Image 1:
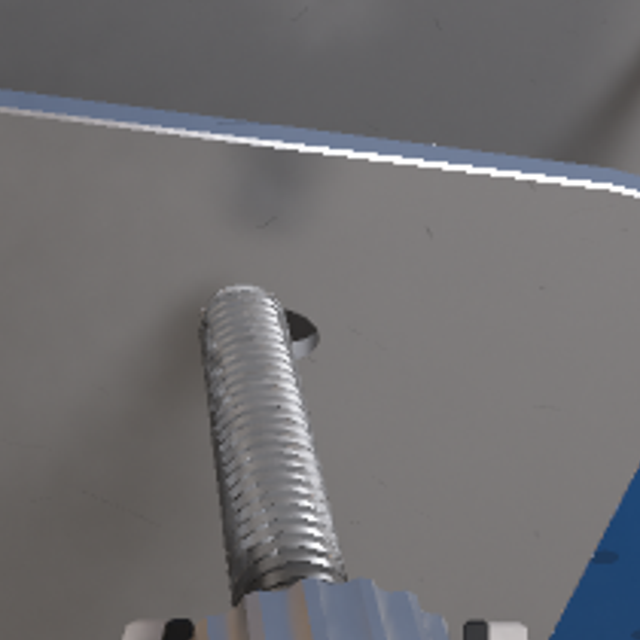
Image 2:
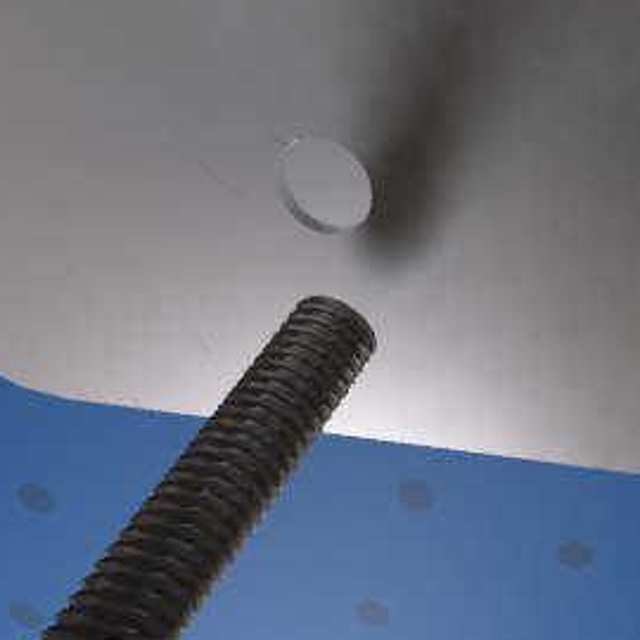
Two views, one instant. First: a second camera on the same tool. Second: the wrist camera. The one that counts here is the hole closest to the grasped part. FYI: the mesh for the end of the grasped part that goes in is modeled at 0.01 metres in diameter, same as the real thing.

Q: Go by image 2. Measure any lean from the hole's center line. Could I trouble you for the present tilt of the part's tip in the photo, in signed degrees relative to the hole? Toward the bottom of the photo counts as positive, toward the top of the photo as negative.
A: -18°
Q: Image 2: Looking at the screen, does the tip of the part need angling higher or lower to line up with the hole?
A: Lower
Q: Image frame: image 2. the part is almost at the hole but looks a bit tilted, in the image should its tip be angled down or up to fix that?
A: its tip should be angled down.
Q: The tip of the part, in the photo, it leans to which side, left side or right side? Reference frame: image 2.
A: right
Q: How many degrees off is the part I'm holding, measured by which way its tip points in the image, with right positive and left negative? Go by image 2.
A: 15°
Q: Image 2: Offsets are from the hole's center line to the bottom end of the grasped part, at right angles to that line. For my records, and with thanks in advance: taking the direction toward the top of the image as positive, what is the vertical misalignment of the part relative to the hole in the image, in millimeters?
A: -14 mm
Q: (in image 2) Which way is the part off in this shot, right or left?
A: It's off to the right.
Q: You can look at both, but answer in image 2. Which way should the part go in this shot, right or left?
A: It should go left.
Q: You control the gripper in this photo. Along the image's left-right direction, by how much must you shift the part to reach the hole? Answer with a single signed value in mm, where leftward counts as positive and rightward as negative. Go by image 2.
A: +1 mm
